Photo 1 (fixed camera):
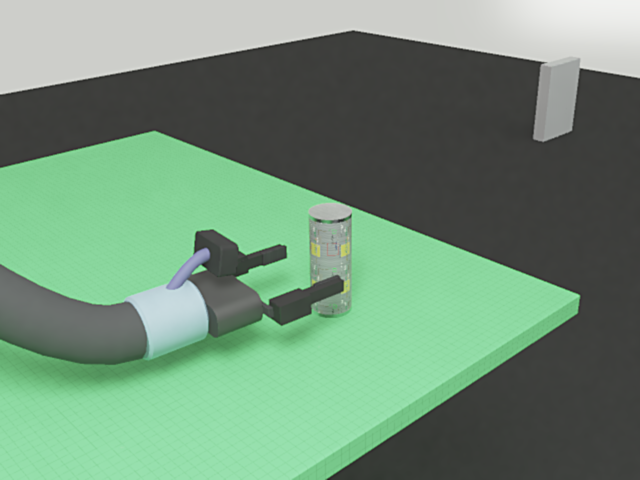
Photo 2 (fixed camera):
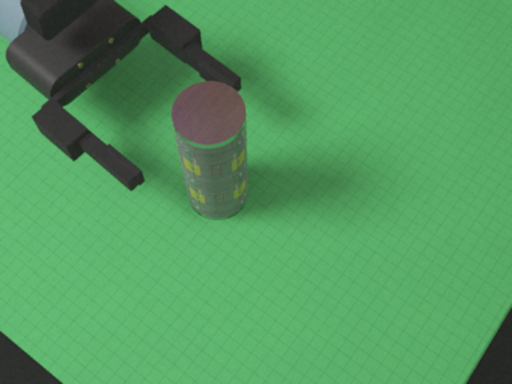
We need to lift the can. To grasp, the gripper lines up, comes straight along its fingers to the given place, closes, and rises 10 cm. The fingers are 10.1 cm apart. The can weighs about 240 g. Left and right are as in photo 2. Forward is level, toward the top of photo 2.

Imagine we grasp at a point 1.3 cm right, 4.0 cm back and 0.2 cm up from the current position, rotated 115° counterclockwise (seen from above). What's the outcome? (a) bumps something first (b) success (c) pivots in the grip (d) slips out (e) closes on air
d
